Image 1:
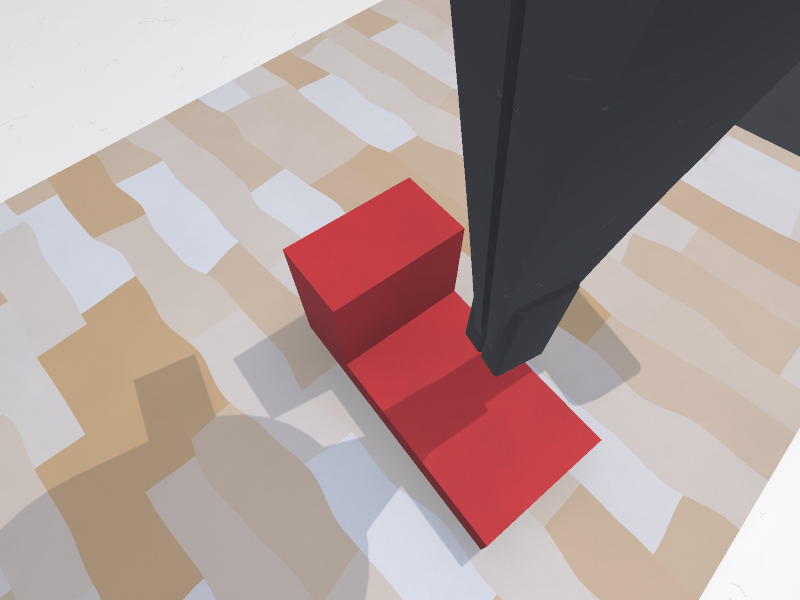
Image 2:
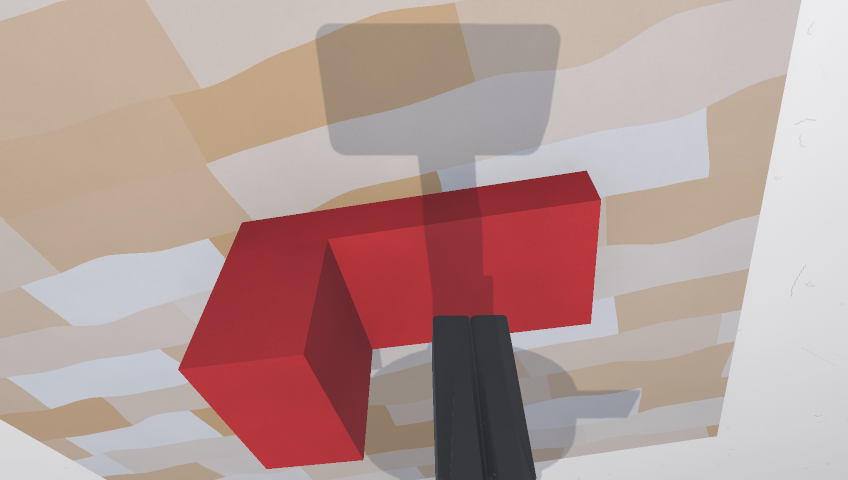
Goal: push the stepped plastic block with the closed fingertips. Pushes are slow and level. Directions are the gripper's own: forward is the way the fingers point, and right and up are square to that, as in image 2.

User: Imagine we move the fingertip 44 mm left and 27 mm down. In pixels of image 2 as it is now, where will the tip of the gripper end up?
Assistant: (312, 397)

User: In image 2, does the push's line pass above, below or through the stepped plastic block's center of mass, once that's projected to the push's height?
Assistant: Through it

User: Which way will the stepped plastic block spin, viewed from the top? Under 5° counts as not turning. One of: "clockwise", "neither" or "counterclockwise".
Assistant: neither

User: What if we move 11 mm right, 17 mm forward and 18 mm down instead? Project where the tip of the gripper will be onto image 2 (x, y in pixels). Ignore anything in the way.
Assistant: (494, 328)

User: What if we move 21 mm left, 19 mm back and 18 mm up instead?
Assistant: (374, 358)
